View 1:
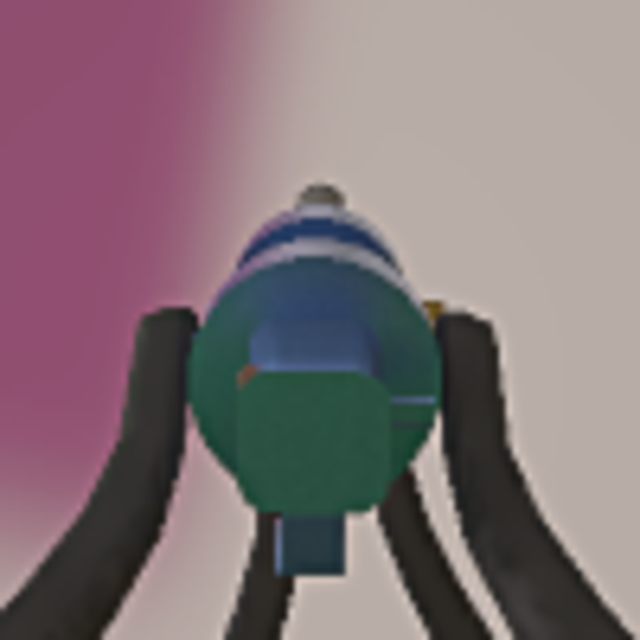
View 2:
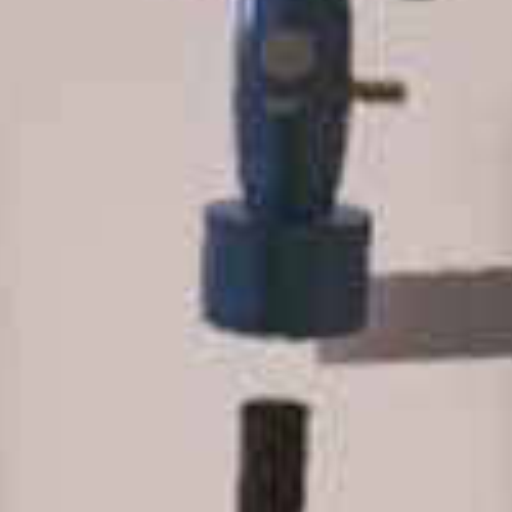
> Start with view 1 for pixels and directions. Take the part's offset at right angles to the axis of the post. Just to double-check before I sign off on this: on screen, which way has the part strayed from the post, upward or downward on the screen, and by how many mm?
Upward, 6.9 mm
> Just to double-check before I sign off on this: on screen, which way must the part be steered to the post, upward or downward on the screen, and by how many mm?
Downward, 6.9 mm
